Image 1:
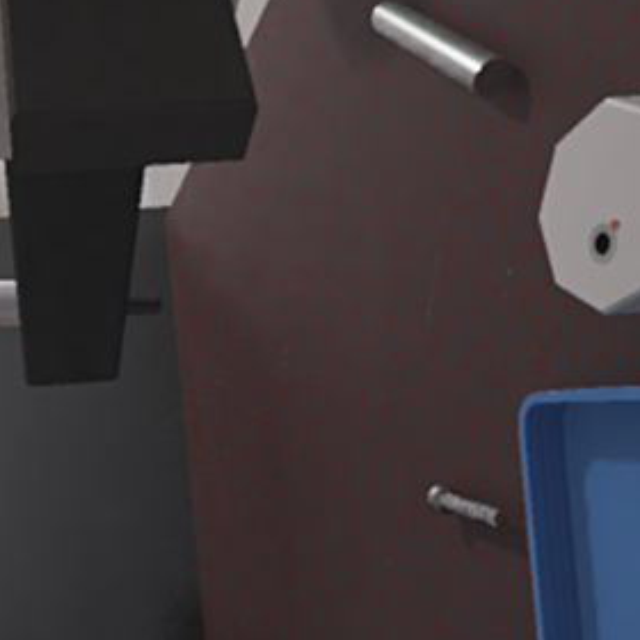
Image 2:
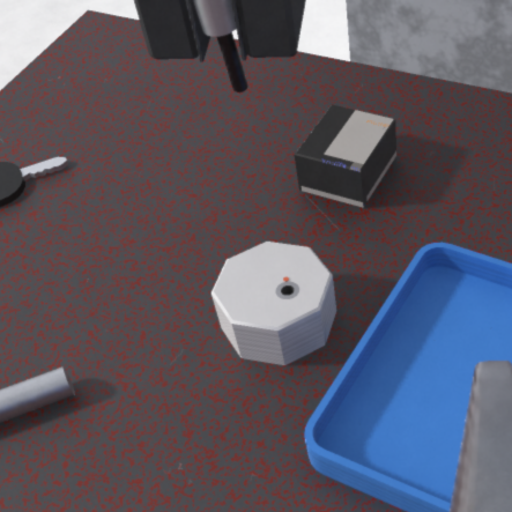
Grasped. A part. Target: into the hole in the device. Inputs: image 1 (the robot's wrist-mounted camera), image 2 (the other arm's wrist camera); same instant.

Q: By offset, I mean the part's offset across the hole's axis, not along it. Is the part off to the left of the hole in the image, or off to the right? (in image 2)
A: It's off to the left.
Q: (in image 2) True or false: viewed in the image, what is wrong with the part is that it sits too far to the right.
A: False
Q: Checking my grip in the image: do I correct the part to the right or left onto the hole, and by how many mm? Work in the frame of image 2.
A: Right, 2.3 mm
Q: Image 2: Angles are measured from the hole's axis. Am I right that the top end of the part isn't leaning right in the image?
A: Yes
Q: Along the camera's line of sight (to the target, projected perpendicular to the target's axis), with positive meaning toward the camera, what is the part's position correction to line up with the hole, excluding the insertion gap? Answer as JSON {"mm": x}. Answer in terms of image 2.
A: {"mm": -10.5}
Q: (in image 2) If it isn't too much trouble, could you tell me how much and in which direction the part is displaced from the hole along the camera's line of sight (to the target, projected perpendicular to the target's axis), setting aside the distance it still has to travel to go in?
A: 10.5 mm toward the camera
